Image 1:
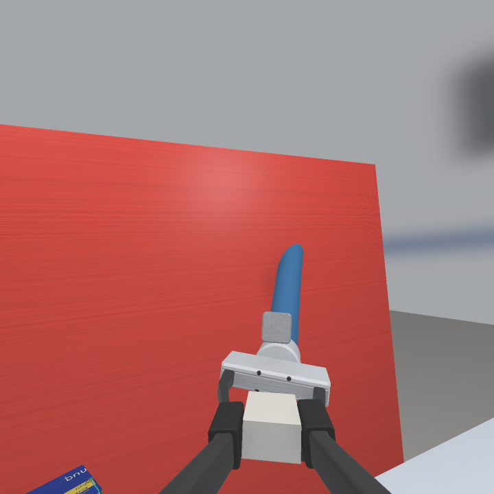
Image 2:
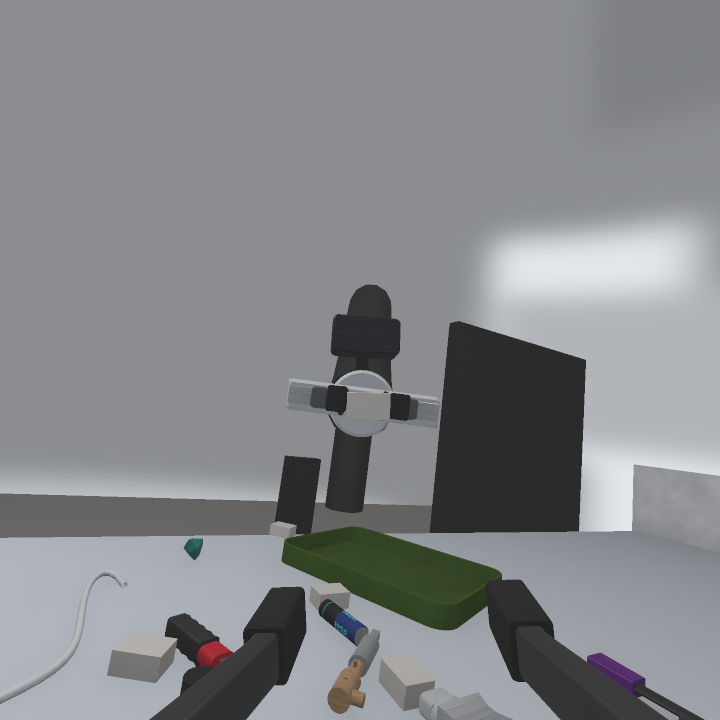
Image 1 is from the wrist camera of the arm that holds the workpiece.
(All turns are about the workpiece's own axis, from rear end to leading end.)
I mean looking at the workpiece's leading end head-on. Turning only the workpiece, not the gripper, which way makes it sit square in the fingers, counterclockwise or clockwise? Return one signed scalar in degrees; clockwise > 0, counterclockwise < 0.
+6.0
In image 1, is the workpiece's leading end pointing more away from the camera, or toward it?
away
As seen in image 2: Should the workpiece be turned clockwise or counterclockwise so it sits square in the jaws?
clockwise
